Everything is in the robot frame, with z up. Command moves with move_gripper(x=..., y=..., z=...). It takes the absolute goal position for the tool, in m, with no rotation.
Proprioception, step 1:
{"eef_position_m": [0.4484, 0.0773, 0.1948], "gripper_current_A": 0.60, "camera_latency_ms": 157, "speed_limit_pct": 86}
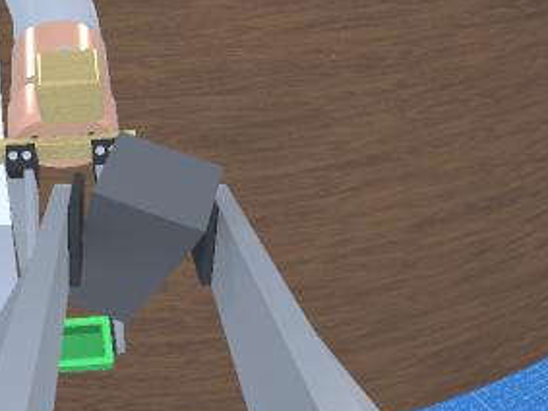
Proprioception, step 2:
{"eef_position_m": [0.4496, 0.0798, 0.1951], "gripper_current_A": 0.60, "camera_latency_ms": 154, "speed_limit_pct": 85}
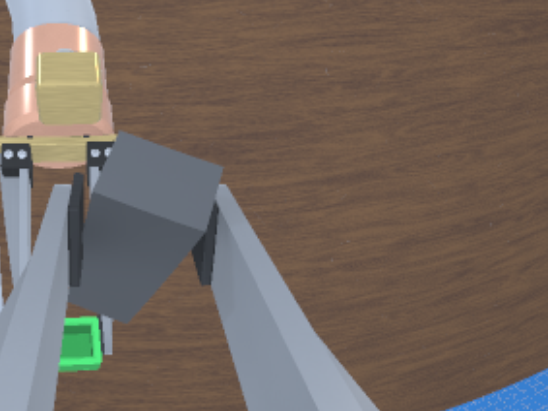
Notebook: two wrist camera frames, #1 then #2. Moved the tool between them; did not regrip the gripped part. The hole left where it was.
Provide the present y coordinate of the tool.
0.0798 m
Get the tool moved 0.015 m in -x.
move_gripper(x=0.4346, y=0.0798, z=0.1951)
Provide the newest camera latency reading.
154 ms
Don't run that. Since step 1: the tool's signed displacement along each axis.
[0.0012, 0.0025, 0.0003]
